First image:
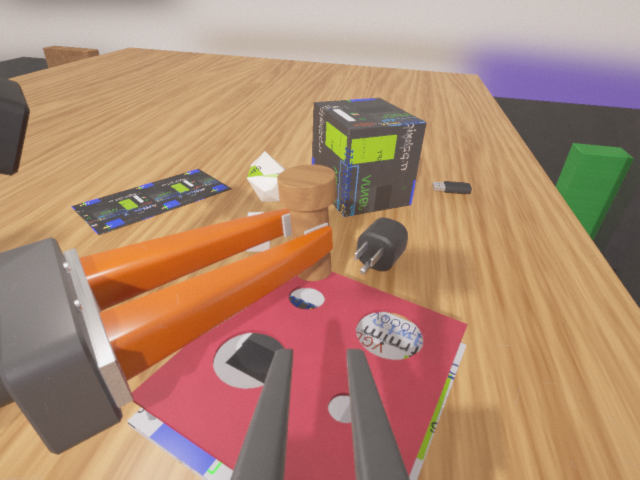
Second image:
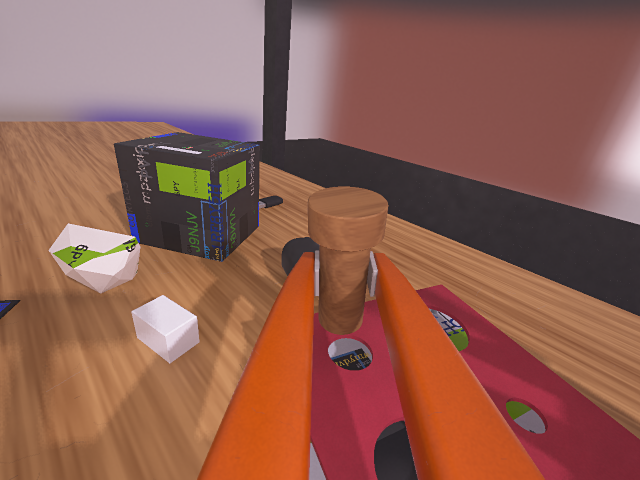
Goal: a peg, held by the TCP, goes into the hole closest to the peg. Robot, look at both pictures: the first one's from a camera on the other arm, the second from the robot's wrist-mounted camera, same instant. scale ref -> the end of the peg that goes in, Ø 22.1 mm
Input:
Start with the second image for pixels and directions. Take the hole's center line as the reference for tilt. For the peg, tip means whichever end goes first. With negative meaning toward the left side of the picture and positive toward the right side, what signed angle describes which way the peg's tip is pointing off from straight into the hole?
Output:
+4°

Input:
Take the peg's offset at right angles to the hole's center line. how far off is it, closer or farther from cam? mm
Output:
farther, 7.7 mm

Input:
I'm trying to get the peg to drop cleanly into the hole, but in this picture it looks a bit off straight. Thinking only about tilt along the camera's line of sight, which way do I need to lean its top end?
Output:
Away from the camera

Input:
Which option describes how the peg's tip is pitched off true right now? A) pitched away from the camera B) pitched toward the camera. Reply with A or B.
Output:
A

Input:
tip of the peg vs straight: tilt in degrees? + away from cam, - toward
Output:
+4°

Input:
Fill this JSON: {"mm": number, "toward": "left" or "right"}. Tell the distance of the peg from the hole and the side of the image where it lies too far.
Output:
{"mm": 7.9, "toward": "left"}
